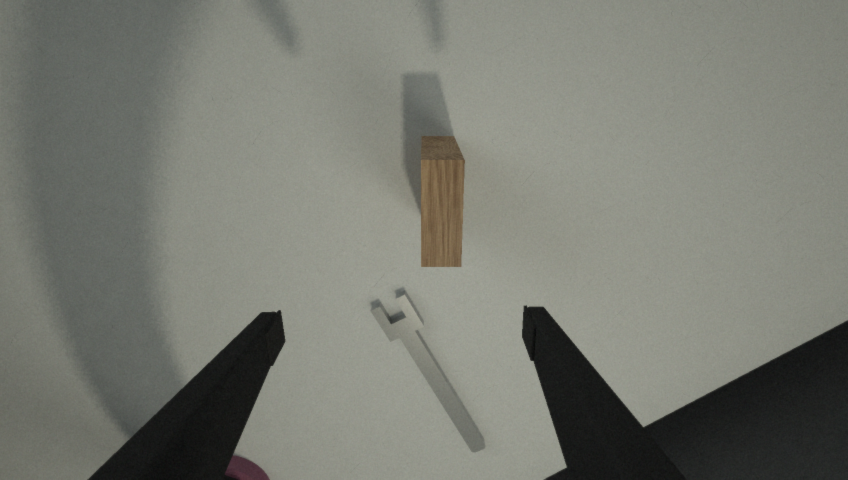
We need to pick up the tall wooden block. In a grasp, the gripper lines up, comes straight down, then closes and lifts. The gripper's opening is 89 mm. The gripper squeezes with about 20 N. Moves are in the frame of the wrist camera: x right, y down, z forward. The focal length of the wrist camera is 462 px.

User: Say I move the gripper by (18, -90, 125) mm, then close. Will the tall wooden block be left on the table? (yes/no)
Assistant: no
